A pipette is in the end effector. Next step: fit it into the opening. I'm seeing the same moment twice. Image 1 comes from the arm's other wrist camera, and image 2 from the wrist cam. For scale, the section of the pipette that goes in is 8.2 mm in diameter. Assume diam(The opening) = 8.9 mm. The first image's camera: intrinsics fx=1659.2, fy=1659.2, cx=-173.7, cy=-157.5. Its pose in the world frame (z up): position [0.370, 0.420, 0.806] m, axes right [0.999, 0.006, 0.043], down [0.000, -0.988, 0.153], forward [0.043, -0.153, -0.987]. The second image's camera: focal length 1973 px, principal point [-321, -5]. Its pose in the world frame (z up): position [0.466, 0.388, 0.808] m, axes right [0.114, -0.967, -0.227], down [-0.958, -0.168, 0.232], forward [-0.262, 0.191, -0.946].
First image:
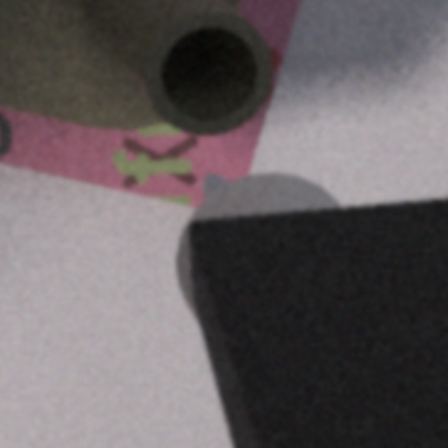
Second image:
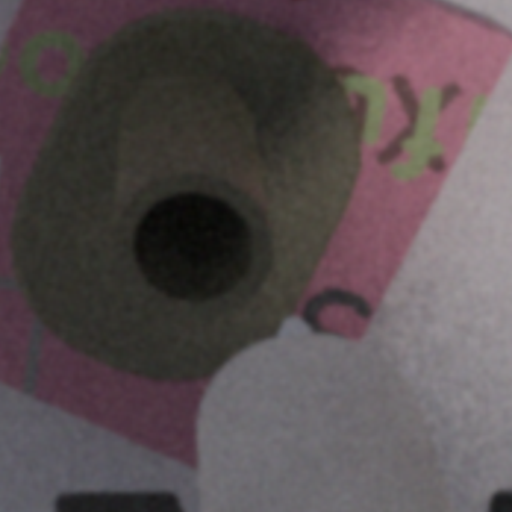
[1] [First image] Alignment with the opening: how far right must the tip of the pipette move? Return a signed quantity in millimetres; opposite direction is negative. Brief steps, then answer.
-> Tip at [212, 182], opening at [209, 74]
Gap along the axis ≈ 8.0 mm
Pushed straight in, it lands at [188, 151]
Its miss has a component of 18.5 px left
Scale that way ≈ 10.78 px/mm
Offset = 18.5 / 10.78 = 1.7 mm
Final answer: 1.7
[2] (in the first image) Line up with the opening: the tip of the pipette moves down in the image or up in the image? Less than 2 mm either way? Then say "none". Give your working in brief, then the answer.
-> Tip at [212, 182], opening at [209, 74]
Gap along the axis ≈ 8.0 mm
Pushed straight in, it lands at [188, 151]
Its miss has a component of 76.9 px down in the image
Scale that way ≈ 10.49 px/mm
Offset = 76.9 / 10.49 = 7.3 mm
Final answer: Up
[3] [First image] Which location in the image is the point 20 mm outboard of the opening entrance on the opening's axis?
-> [277, 147]
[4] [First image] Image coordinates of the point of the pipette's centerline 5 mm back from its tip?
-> [226, 203]
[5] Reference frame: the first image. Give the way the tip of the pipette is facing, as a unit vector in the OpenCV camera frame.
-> [-0.02, -0.15, 0.99]
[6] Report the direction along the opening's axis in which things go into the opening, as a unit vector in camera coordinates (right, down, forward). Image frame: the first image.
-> [-0.04, -0.15, 0.99]
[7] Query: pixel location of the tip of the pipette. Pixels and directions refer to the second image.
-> [293, 327]
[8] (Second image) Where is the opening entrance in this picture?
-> [192, 247]
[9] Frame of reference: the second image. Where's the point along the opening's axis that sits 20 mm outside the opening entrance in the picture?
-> [198, 352]
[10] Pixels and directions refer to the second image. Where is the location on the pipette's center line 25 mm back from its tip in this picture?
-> [320, 497]
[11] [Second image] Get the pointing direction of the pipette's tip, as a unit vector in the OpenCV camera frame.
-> [0.23, -0.25, 0.94]
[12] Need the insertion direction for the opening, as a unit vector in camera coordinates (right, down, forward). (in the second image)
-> [0.23, -0.23, 0.95]
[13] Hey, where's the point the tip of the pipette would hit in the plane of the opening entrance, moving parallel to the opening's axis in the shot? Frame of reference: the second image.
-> [286, 285]
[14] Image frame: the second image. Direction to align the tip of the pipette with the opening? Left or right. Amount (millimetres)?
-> Left, 6.6 mm
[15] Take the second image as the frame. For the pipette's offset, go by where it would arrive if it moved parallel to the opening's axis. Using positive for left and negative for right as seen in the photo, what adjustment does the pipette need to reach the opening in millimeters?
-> +6.6 mm
